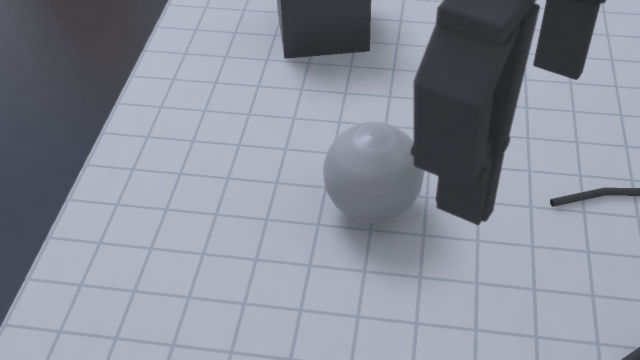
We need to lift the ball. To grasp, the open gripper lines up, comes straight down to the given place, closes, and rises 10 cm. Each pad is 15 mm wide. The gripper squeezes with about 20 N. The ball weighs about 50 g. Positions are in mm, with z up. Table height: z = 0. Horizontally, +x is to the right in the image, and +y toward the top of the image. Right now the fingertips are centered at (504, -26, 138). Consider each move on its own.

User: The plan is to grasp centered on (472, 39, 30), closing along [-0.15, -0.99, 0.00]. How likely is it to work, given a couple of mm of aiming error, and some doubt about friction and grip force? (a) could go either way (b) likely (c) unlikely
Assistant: c

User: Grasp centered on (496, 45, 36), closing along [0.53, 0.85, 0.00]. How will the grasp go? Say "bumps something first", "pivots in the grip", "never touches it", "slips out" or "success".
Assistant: never touches it

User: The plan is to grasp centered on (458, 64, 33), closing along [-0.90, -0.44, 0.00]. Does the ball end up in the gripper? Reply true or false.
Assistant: true

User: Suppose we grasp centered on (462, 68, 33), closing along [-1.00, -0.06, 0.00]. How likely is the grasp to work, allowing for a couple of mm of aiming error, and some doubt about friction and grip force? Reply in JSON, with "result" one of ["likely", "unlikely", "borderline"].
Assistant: {"result": "likely"}

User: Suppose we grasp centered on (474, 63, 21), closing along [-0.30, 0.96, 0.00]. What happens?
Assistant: It's held firmly, and lifts cleanly.

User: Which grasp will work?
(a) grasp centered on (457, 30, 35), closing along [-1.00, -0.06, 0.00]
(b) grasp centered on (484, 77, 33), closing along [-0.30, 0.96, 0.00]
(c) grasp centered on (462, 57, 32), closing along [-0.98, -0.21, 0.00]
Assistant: (c)

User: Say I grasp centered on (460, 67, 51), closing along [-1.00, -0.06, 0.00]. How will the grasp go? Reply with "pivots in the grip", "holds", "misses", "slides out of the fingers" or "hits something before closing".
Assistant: slides out of the fingers

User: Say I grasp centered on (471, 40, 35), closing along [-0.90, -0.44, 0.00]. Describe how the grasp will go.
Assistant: A finger catches its edge, and pushes it aside.

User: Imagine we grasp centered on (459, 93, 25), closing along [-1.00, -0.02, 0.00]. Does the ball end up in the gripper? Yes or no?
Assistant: No
